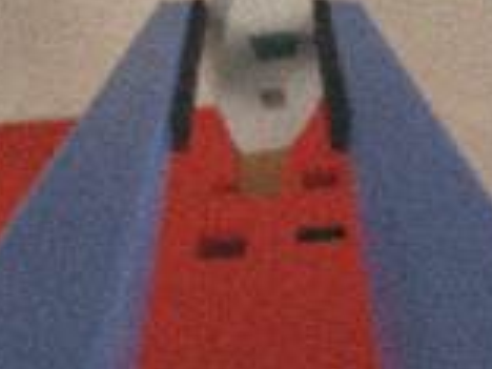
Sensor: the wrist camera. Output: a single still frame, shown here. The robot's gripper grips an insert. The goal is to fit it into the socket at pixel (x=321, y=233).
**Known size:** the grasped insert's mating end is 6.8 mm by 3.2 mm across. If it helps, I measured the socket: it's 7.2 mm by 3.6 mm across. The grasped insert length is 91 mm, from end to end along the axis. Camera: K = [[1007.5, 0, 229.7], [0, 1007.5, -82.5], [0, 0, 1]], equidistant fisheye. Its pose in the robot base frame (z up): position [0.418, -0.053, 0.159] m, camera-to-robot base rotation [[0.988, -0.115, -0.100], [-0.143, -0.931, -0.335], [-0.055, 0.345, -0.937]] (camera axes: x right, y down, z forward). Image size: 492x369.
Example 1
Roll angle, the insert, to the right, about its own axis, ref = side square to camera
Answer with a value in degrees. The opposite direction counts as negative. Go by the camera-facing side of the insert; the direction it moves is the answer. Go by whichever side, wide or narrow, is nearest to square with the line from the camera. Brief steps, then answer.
Across its tip, its midline runs from (243, 198) to (275, 194)
Square to the camera, that would run from (243, 196) to (275, 196)
So it's rolled about 15° to the right
Final answer: 15
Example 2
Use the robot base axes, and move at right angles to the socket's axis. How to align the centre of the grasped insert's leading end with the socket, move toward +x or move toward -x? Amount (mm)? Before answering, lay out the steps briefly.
Move to the right ≈ 8.0 mm, along [1.00, 0.00, -0.09]
Move further from the camera ≈ -1.1 mm, along [-0.09, 0.00, -1.00]
x: 8.0 × 1.0 + -1.1 × -0.09 = 8.1 mm
Final answer: 8.1 mm +x
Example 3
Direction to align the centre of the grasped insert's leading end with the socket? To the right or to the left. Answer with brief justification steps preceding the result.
Tip at (259, 196), socket at (321, 233)
Gap along the axis ≈ 7.5 mm
Pushed straight in, it lands at (266, 237)
Its miss has a component of 55.3 px to the left
Scale that way ≈ 6.89 px/mm
Offset = 55.3 / 6.89 = 8.0 mm
Final answer: right
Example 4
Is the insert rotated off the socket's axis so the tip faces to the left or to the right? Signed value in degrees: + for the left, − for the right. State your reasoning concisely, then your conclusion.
Tip at (259, 196)
20 mm back along its center line: (259, 68)
If it were straight, that would be at (240, 75)
The difference has a component of 20.4 px to the right
At about 7.49 px/mm, that's 20.4 / 7.49 = 2.7 mm
Its back end leans asin(2.7 / 20) = 8° that way, so its tip points to the left
Final answer: 8
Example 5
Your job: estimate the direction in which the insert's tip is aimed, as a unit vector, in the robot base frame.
[-0.13, -0.99, 0.10]
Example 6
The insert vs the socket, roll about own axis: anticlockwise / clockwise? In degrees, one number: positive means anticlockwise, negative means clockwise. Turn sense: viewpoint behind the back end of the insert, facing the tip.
16
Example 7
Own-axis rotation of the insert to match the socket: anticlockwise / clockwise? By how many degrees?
16° clockwise
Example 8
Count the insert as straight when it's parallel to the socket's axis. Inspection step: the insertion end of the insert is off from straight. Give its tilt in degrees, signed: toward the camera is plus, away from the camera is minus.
5°
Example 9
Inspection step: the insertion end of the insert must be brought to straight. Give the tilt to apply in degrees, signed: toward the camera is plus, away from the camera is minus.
-5°
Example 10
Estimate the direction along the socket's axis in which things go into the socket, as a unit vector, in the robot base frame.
[0.00, -1.00, 0.00]
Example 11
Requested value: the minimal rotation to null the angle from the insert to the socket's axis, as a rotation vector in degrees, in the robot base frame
[6, 0, 7]
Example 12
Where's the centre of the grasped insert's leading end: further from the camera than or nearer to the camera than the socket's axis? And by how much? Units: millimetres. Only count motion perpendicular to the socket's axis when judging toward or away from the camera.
1.1 mm further
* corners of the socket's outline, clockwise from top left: (296, 228), (345, 223), (346, 239), (296, 243)
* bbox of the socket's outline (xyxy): [296, 223, 346, 243]
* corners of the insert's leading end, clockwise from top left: (241, 194), (273, 190), (277, 198), (245, 202)
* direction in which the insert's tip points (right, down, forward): [0.01, 0.97, 0.25]
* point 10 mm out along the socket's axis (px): (314, 178)
